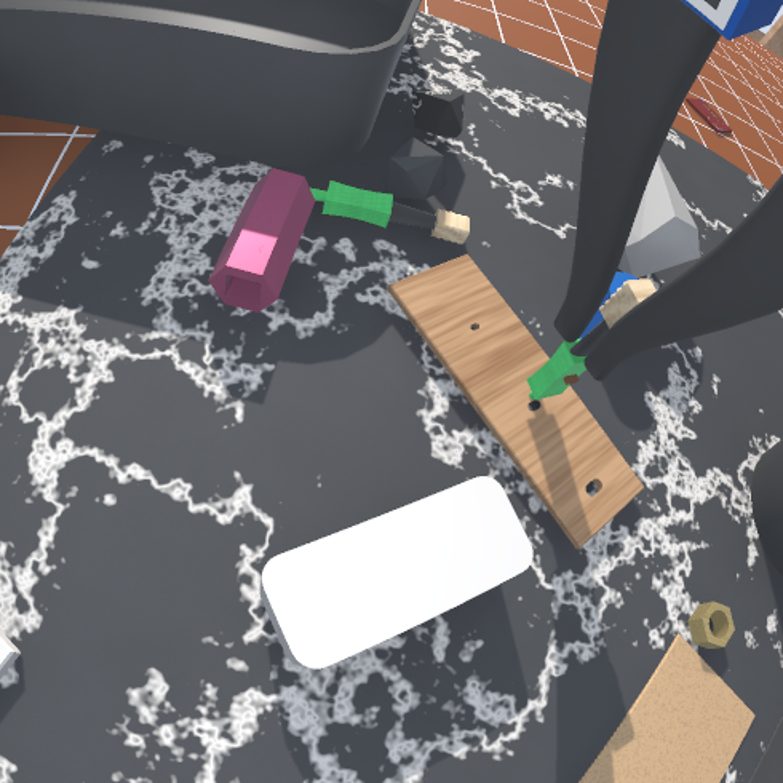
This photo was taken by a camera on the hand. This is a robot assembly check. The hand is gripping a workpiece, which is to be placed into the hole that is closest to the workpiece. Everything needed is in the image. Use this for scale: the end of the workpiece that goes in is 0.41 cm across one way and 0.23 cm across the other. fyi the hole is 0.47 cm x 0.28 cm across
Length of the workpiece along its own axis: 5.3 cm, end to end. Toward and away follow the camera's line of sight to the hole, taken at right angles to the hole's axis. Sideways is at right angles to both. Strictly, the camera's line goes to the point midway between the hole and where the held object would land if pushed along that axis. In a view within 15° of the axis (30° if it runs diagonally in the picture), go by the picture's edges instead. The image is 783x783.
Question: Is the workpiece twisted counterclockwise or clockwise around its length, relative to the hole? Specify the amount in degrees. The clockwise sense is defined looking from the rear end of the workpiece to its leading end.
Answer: Can't tell exactly from this view: somewhere between 40 degrees clockwise and 7 degrees clockwise. I'd look again from closer, or from another side.
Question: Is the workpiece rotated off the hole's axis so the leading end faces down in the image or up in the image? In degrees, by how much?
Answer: 0 degrees
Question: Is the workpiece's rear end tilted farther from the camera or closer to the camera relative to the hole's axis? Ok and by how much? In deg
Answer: 0 degrees
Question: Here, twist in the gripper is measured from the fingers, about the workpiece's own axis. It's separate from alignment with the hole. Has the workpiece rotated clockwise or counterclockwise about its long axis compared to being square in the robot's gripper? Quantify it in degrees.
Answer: Unclear from this view: probably between 25 degrees clockwise and 8 degrees counterclockwise. A closer look or another angle would help.
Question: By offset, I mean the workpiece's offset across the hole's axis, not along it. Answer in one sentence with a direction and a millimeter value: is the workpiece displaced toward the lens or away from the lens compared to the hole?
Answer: It is displaced 2.6 mm away from the lens.
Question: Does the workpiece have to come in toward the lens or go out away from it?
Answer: in
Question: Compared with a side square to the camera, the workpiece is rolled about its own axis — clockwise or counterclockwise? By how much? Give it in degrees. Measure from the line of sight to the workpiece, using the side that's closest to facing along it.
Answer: Hard to tell from this view: probably between 47 degrees clockwise and 14 degrees clockwise. I'd look again from closer, or from another side.
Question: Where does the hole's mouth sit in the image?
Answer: (534, 405)
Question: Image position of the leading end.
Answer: (535, 395)
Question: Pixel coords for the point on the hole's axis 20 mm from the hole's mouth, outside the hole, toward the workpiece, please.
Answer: (570, 373)
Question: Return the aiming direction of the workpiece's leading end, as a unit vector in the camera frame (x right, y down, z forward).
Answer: [-0.35, 0.40, 0.84]
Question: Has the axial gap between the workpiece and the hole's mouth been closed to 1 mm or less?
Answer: Yes
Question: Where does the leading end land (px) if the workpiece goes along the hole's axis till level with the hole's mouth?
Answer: (534, 395)
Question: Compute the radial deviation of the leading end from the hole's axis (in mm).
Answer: 3.2 mm
